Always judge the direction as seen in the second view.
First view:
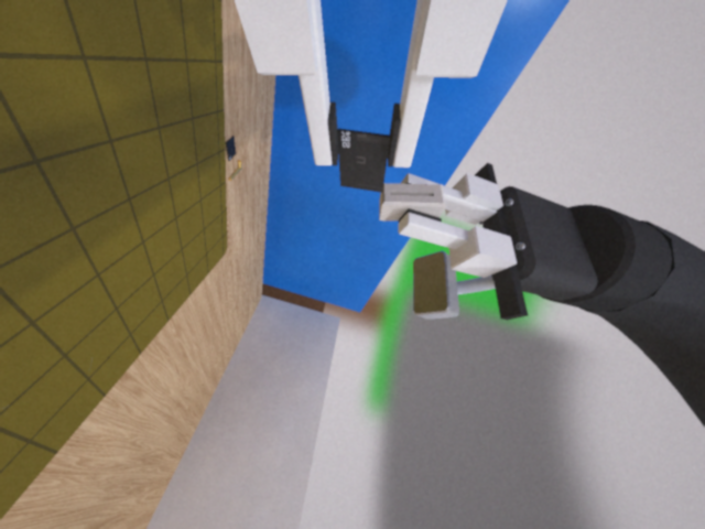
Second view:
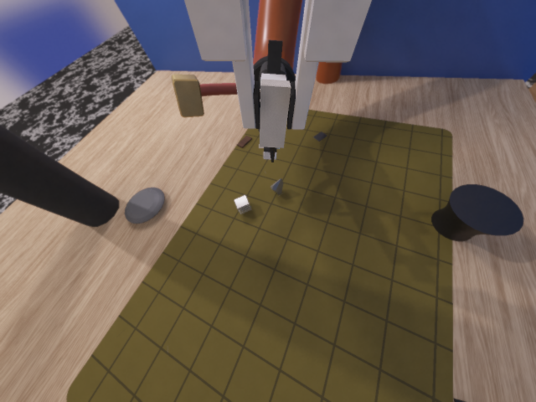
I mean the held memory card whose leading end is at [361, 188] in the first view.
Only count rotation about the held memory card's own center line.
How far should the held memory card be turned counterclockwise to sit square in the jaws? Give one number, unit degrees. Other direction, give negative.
-10
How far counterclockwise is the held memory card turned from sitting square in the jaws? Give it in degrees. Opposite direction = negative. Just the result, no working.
10
